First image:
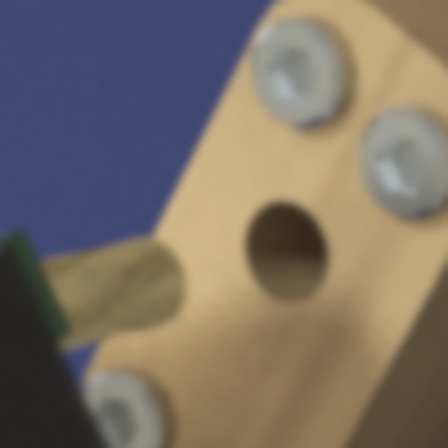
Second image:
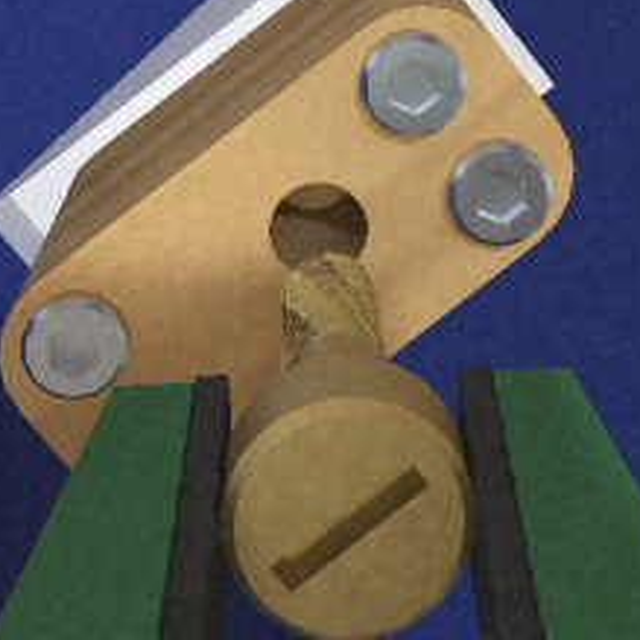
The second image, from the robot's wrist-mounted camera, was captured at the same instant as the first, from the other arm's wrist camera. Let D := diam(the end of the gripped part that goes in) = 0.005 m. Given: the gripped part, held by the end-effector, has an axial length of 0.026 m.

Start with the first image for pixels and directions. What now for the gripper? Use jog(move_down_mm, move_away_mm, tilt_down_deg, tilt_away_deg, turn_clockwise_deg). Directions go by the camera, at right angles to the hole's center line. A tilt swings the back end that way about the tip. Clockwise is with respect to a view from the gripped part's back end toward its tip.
jog(0.2, 0.1, 1, 0, 0)
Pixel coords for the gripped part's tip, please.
(153, 281)
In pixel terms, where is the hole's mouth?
(286, 251)
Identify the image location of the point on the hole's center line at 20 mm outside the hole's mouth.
(65, 308)
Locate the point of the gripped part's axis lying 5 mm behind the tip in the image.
(95, 295)
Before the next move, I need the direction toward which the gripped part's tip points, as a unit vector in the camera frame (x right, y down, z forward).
[0.51, -0.23, 0.83]
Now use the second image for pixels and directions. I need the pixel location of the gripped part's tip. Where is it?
(328, 296)
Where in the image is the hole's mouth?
(318, 230)
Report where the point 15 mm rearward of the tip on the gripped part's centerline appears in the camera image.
(338, 407)
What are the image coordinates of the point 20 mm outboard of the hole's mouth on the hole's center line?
(330, 352)
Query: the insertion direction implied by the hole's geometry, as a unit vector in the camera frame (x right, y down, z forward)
[-0.08, -0.11, 0.99]
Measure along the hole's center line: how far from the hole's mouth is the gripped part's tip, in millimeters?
12.5 mm
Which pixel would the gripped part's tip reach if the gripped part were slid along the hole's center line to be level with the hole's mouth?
(321, 226)
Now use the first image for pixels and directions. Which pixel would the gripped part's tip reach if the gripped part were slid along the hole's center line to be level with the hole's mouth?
(287, 247)
